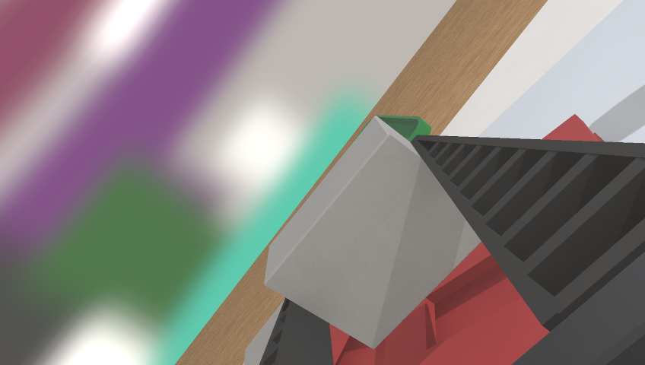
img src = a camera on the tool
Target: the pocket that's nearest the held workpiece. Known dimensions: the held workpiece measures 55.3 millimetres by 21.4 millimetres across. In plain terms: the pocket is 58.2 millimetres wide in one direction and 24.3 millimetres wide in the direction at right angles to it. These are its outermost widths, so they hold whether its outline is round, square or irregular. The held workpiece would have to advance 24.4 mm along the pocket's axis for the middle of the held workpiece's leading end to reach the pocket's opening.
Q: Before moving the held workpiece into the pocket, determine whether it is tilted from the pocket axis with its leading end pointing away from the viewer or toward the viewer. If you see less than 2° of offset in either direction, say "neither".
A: away

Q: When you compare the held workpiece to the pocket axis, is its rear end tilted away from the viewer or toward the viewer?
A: toward

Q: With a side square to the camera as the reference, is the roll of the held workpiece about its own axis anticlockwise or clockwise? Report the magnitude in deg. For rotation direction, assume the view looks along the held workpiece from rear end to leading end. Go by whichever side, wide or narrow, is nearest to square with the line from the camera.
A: 18° clockwise

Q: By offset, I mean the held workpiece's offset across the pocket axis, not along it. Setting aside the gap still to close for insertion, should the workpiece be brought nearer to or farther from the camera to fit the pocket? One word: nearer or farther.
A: farther

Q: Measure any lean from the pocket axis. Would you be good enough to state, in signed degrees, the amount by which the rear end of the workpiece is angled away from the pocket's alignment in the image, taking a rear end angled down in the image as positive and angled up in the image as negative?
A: +2°

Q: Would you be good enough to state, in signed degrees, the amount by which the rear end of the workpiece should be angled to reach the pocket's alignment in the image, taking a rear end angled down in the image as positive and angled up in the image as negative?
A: -2°

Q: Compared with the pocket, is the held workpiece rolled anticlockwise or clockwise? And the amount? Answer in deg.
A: 17° anticlockwise

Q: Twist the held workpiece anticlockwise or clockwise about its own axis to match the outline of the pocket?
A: clockwise

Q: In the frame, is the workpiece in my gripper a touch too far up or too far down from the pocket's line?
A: down

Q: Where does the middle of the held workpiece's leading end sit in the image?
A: (425, 269)

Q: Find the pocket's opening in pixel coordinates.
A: (487, 284)

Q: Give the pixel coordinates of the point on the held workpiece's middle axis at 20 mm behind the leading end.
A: (377, 236)

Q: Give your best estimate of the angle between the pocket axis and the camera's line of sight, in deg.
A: 53

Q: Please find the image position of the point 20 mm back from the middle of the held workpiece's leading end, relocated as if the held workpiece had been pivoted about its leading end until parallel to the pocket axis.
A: (377, 234)

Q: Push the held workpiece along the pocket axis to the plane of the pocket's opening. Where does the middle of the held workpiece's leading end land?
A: (479, 309)
